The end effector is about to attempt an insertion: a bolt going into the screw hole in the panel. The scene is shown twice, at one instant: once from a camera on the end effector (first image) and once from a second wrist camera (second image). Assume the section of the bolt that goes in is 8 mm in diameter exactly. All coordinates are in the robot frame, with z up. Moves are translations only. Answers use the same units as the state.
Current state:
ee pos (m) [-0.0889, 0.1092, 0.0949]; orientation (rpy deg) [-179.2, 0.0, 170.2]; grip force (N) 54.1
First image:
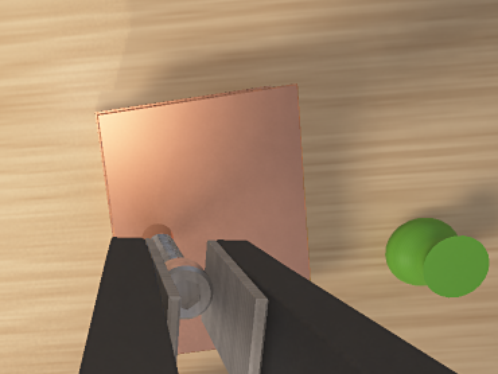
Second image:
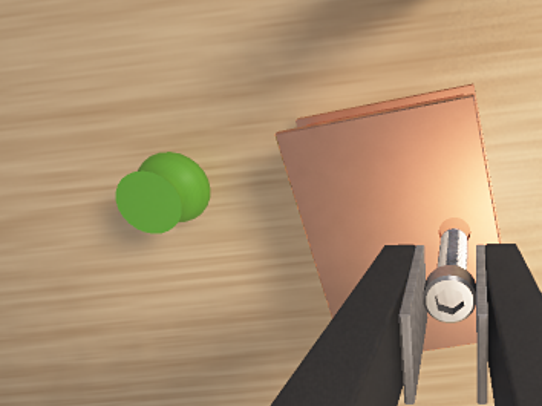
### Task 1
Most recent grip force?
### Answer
54.1 N
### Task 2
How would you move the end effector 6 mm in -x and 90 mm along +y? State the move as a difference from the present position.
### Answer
[-0.0060, 0.0900, 0.0000]
